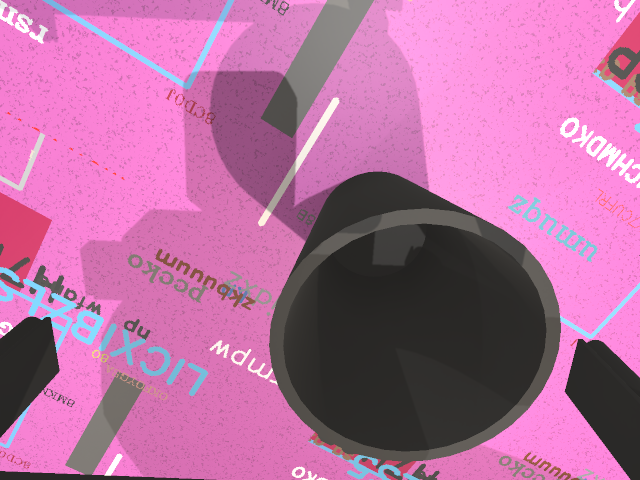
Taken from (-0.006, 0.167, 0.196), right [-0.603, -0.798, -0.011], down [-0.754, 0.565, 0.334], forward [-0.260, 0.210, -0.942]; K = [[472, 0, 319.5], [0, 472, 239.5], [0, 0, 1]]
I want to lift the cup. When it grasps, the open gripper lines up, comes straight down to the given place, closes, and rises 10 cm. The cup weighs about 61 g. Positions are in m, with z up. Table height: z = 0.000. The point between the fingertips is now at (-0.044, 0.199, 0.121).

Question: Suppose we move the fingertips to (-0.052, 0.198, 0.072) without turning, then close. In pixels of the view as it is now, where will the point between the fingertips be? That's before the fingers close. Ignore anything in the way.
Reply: (336, 276)

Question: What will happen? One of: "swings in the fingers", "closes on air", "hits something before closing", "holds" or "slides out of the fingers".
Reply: hits something before closing

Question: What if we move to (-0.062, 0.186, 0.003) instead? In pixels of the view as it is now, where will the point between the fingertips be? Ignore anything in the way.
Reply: (369, 211)

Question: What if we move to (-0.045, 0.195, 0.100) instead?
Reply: (328, 297)
